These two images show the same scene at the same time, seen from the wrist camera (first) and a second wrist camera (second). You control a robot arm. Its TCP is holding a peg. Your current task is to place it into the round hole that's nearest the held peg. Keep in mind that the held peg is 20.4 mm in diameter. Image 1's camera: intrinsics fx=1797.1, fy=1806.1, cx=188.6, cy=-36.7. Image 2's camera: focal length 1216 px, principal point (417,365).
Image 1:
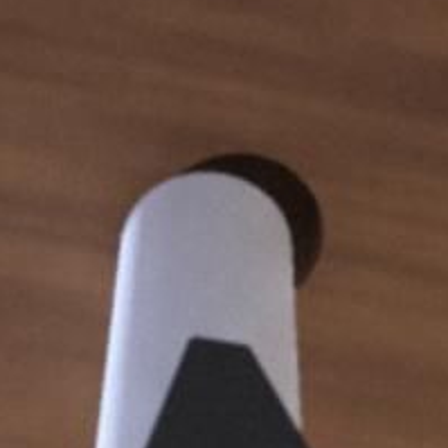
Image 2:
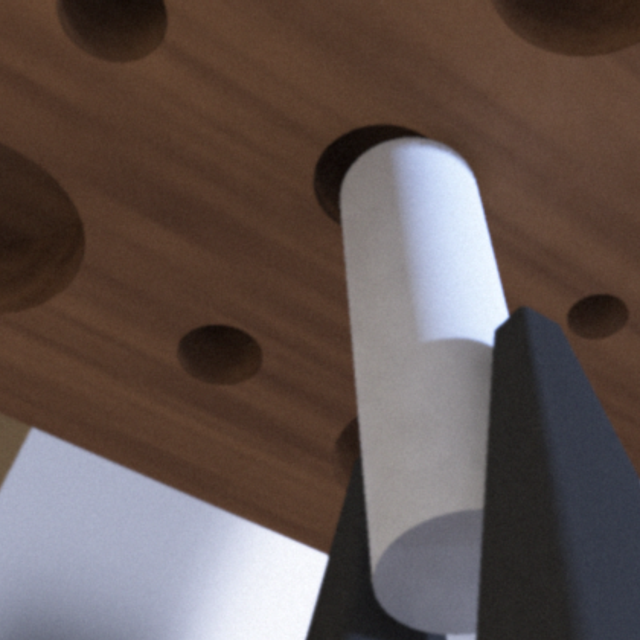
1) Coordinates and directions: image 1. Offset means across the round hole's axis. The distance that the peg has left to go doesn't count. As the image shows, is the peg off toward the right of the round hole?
No
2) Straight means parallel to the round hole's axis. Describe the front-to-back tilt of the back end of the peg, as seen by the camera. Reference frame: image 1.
Leaning away from the camera
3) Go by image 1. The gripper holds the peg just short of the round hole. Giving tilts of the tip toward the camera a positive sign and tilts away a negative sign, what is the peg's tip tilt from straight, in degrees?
+5°
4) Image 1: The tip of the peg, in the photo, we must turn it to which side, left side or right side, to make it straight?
left
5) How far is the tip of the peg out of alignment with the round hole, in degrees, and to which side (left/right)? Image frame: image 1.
2 degrees, right
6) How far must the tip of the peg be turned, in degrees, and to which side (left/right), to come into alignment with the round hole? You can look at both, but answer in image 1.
2 degrees, left
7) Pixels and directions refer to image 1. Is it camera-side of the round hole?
No.
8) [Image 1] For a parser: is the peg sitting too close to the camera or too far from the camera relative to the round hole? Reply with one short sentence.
It is too far from the camera.
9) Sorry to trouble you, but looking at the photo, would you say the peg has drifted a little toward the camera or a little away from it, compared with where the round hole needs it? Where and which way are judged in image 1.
away
